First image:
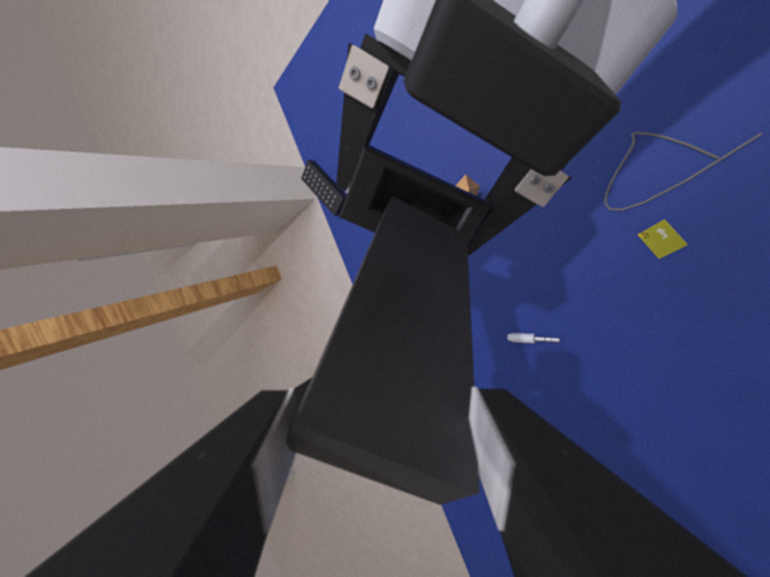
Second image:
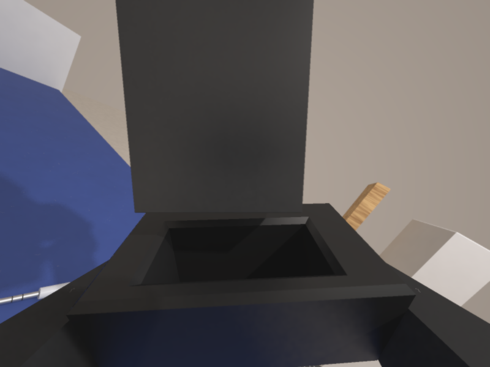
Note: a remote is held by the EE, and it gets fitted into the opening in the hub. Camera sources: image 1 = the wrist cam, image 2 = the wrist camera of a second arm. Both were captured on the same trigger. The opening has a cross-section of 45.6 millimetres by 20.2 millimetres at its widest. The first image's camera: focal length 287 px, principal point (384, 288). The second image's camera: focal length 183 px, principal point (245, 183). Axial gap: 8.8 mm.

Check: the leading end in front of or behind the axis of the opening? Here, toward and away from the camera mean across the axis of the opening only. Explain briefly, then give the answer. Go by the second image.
Leading end at (222, 204), opening at (239, 243)
Gap along the axis ≈ 8.8 mm
Pushed straight in, it lands at (223, 228)
Its miss has a component of 15.5 px away from the viewer
Scale that way ≈ 2.24 px/mm
Offset = 15.5 / 2.24 = 6.9 mm
Answer: behind
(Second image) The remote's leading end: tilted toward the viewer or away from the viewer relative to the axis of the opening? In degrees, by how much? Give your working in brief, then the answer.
If it were straight, the remote would be seen about 59° from end-on
It's seen about 75° from end-on
Its tail end leans 75 - 59 = 16° away from the viewer, so its leading end points toward the viewer
Answer: toward, 16 degrees
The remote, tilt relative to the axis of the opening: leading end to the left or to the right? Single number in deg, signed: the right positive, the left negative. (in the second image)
-1
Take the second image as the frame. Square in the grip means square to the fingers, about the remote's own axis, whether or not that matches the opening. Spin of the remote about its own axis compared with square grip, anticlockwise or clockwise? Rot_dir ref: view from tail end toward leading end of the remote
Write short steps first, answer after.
Across its leading end, its midline runs from (150, 204) to (293, 204)
Square in the fingers, that would run from (141, 213) to (281, 197)
So it's rolled about 24° clockwise
Answer: clockwise
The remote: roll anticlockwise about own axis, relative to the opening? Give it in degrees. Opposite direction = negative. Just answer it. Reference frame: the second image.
-2
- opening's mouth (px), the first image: (419, 208)
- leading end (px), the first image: (422, 228)
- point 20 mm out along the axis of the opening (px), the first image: (420, 217)
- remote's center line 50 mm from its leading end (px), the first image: (410, 292)
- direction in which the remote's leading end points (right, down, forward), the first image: [0.19, -0.64, 0.74]
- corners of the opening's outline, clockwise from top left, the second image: (168, 223), (305, 219), (336, 269), (139, 279)
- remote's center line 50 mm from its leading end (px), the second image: (219, 11)
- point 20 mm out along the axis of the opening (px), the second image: (239, 177)
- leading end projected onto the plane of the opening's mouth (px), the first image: (421, 224)
